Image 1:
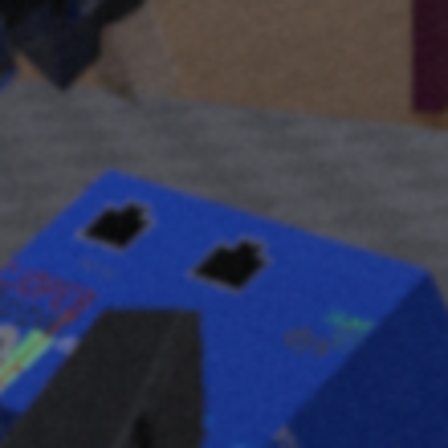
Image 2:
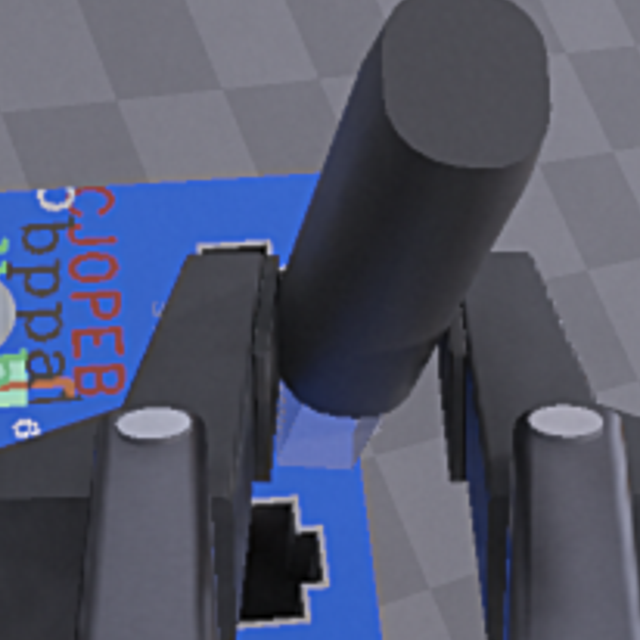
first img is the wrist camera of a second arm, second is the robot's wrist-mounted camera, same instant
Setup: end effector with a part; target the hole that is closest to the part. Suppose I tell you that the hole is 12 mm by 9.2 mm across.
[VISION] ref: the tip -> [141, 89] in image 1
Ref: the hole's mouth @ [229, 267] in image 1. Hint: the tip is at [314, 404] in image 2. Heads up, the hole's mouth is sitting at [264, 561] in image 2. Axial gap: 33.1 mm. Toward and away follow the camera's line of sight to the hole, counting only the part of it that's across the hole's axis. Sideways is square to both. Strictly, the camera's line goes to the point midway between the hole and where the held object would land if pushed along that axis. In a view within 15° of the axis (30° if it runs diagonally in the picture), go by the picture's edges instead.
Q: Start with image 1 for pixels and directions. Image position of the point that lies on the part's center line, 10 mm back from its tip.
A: [117, 33]

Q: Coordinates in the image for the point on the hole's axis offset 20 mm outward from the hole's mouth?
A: [174, 171]

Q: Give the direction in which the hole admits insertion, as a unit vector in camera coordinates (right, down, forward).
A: [0.33, 0.76, 0.55]

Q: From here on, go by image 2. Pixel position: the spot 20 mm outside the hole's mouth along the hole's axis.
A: [274, 488]

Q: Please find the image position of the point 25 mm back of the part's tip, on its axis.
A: [370, 282]

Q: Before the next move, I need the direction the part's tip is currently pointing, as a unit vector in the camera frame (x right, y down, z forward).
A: [-0.19, 0.52, 0.84]

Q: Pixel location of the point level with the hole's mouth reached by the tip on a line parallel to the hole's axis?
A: [292, 535]

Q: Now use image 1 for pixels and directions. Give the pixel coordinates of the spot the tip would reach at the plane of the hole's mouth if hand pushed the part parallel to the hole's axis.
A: [232, 251]

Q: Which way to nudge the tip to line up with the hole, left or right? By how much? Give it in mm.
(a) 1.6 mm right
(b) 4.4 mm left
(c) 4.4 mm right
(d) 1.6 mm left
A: d

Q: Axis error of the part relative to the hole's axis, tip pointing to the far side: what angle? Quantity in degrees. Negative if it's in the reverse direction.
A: -1

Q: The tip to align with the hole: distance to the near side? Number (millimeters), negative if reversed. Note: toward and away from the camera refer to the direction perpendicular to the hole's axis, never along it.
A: 3.5

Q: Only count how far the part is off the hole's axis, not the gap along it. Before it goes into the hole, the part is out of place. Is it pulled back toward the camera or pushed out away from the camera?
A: Pushed out

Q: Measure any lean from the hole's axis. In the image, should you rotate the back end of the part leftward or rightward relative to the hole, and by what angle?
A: Leftward, 6°

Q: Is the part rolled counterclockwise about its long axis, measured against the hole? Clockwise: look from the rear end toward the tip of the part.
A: No

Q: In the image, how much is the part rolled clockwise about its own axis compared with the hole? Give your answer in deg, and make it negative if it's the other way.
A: 6
